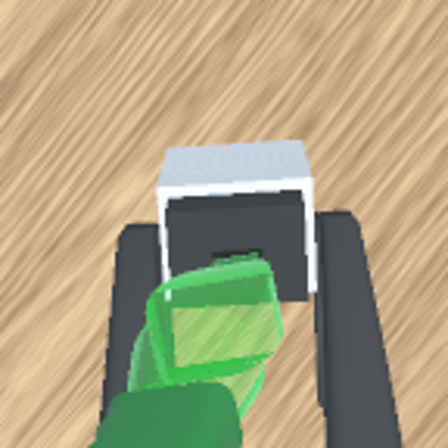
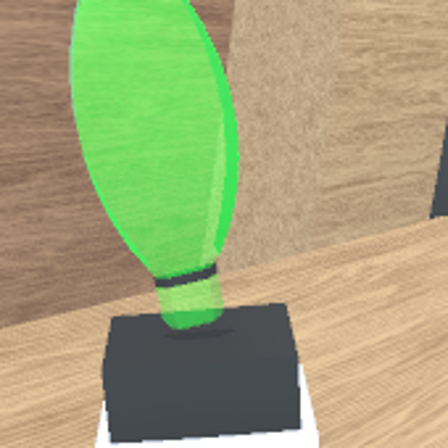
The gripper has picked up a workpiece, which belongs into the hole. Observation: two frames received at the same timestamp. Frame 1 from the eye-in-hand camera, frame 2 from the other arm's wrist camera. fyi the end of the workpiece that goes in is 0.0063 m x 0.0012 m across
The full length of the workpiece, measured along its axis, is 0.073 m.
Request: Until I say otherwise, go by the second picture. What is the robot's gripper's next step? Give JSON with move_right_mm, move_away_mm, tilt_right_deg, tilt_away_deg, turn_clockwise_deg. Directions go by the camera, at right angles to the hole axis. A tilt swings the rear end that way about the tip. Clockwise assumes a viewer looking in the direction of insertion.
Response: {"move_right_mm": 0.2, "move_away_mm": 0.0, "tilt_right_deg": 6, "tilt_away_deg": 0, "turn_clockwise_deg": 9}
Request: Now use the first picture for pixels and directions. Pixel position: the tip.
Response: (236, 260)
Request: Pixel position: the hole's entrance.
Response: (237, 257)
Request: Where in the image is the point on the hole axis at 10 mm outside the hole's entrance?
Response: (237, 281)
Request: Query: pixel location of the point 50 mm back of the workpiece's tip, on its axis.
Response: (175, 426)
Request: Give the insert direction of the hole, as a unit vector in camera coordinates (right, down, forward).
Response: [0.16, -0.19, 0.97]
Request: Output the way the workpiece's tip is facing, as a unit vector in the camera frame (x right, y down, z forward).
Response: [0.27, -0.20, 0.94]
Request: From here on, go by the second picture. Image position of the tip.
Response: (196, 323)
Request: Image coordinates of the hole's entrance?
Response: (199, 335)
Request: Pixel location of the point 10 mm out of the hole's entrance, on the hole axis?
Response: (190, 240)
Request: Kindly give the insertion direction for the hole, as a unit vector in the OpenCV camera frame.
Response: [0.11, 0.97, 0.23]
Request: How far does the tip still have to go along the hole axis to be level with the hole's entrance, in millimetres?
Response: 1 mm
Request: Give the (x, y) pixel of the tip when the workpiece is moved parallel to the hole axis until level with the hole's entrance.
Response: (197, 335)
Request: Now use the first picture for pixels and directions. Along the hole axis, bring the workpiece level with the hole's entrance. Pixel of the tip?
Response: (236, 257)
